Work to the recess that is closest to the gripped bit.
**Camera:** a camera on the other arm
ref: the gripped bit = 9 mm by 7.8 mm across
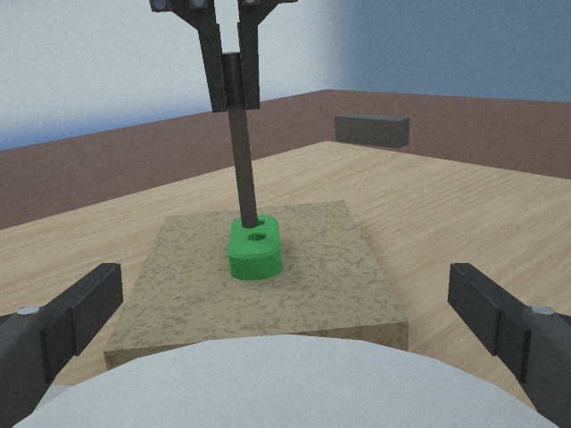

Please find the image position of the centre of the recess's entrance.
(256, 236)

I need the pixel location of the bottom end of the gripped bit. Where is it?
(250, 225)

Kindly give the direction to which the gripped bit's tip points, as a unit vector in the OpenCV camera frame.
[0.07, 0.91, 0.42]

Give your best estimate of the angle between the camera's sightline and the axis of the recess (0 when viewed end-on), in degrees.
67°

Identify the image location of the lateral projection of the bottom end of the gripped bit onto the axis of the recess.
(255, 227)

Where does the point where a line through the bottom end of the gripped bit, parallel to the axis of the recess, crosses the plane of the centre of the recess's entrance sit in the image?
(251, 234)

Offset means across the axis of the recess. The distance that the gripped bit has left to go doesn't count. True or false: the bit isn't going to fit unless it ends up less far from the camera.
True

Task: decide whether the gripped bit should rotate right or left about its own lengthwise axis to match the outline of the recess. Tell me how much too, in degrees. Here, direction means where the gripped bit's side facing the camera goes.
0°

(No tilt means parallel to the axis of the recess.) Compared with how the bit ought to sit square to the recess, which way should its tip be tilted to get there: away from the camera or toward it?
Toward it

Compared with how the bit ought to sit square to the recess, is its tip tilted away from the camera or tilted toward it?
Away from the camera

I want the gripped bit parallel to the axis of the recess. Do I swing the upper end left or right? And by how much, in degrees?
0°

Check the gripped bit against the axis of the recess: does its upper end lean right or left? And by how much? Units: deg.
0°

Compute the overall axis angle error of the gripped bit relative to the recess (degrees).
4°
